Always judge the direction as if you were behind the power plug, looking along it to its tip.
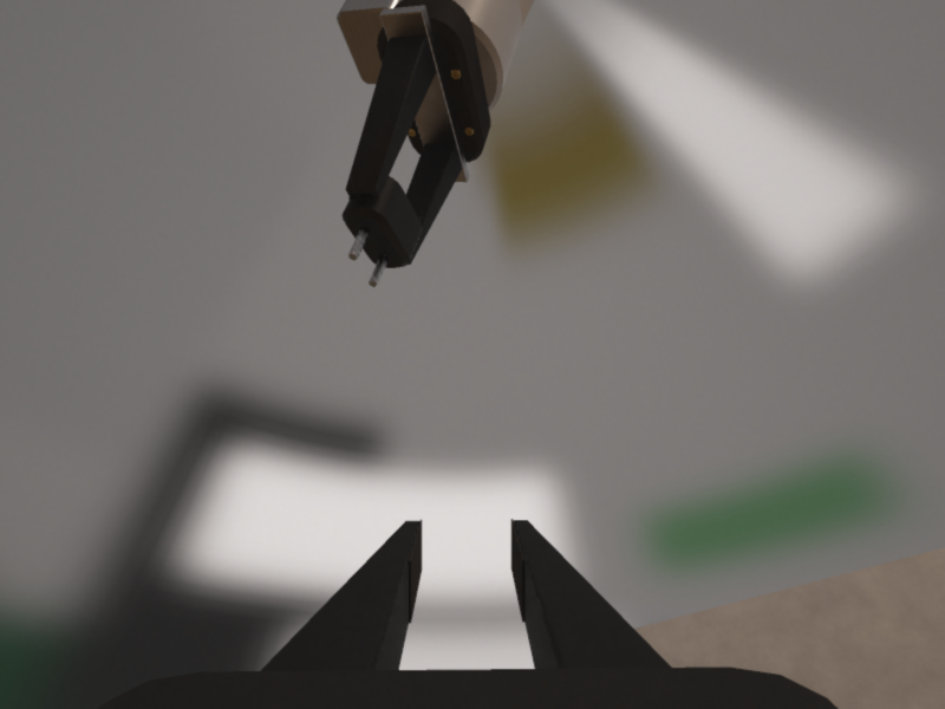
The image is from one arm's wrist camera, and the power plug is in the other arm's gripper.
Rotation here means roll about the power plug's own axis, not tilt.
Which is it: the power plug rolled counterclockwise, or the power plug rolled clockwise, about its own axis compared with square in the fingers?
clockwise
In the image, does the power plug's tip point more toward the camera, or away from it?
toward
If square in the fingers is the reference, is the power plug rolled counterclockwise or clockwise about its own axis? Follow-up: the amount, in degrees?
clockwise, 6°
